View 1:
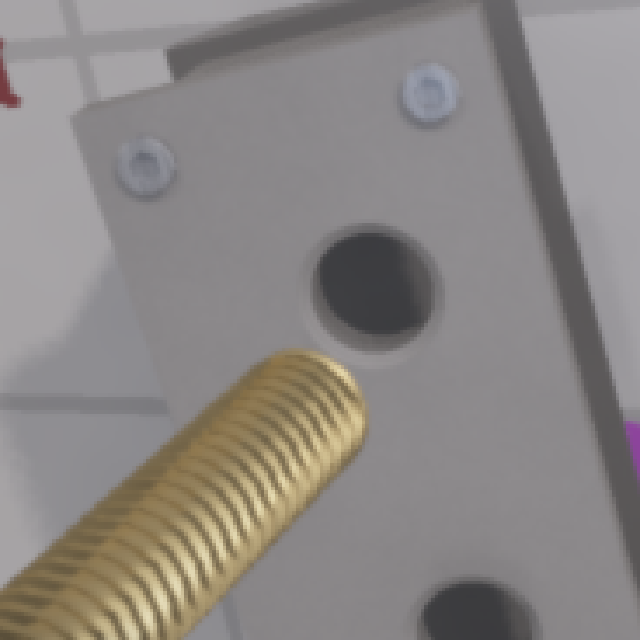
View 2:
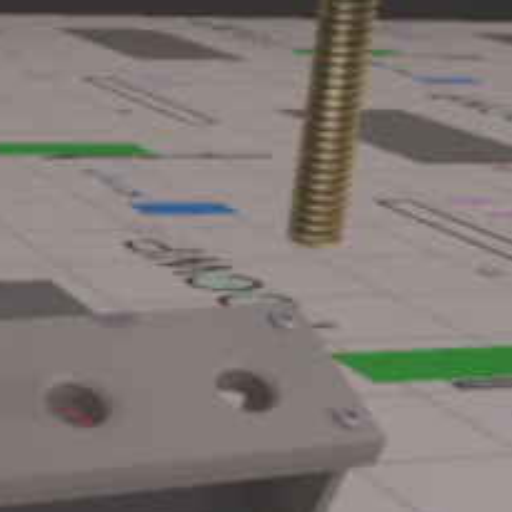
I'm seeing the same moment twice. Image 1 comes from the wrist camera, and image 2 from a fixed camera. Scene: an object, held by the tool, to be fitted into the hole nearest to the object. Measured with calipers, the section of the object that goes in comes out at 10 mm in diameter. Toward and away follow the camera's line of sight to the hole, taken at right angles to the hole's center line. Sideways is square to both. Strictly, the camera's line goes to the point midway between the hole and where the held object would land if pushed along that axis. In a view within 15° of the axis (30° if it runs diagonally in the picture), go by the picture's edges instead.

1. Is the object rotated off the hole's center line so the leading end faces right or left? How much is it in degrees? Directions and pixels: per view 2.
right, 13.3°
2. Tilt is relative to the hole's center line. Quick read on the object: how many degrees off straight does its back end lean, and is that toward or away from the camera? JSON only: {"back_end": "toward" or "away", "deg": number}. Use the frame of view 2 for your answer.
{"back_end": "away", "deg": 11.5}
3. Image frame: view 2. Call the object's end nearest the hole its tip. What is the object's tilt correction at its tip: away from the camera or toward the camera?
The tip needs 11.5° away from the camera.
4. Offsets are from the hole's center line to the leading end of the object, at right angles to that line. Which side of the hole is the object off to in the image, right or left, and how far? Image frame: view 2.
Right, 1 mm
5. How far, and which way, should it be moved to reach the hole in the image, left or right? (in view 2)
1 mm left
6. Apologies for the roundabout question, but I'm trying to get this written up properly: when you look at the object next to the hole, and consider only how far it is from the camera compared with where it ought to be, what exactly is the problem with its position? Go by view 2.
It's too far from the camera
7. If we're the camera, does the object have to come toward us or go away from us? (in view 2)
toward us
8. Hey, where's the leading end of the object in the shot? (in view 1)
(309, 407)
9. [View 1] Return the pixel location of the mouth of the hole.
(370, 296)
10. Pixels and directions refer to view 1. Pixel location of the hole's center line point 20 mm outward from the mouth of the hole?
(341, 360)
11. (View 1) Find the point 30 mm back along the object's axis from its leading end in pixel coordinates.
(106, 603)
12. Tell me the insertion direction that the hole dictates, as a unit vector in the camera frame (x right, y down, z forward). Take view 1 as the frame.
[0.03, -0.38, 0.93]
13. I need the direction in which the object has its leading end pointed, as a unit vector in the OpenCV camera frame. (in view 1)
[0.31, -0.46, 0.83]
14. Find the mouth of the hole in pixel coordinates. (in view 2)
(246, 386)
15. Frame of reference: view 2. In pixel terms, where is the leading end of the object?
(313, 238)
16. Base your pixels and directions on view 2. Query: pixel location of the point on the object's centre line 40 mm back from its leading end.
(346, 19)
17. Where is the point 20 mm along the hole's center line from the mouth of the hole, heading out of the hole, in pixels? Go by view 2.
(280, 304)
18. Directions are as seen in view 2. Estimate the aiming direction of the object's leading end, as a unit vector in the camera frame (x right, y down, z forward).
[-0.08, 0.96, 0.28]
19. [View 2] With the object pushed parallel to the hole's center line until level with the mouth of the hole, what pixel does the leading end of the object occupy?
(250, 385)
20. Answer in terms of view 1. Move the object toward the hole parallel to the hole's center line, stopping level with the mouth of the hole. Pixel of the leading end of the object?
(367, 286)
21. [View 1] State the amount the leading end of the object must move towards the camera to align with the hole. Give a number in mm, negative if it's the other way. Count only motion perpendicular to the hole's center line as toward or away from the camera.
-1
